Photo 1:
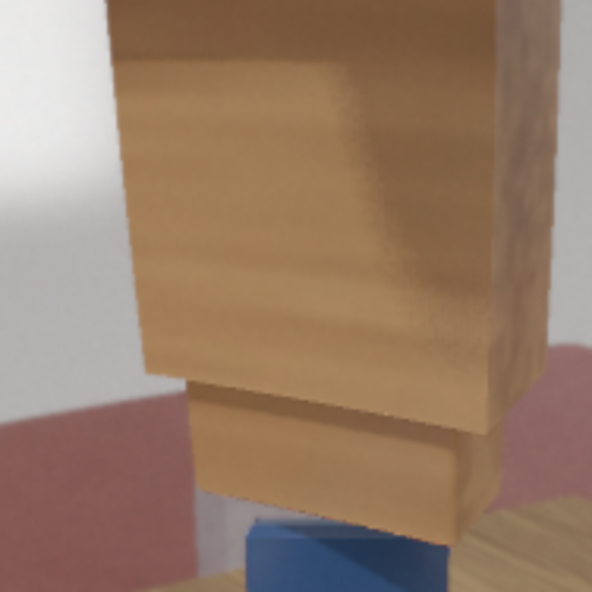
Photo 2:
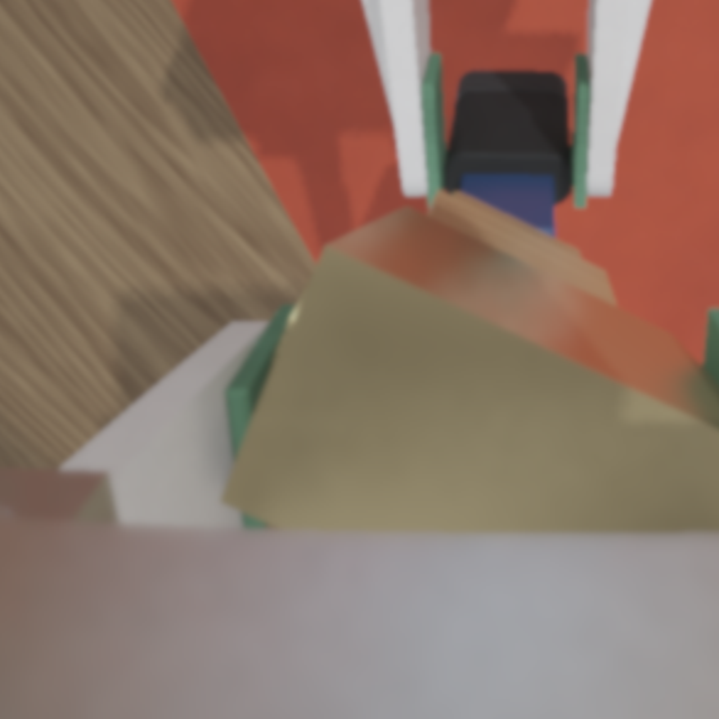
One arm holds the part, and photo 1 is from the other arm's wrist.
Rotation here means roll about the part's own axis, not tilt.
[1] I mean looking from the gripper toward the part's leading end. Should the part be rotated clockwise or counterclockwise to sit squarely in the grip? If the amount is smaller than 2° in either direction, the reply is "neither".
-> Counterclockwise
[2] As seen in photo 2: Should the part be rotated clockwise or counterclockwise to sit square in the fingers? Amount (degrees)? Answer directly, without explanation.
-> Counterclockwise, 26°
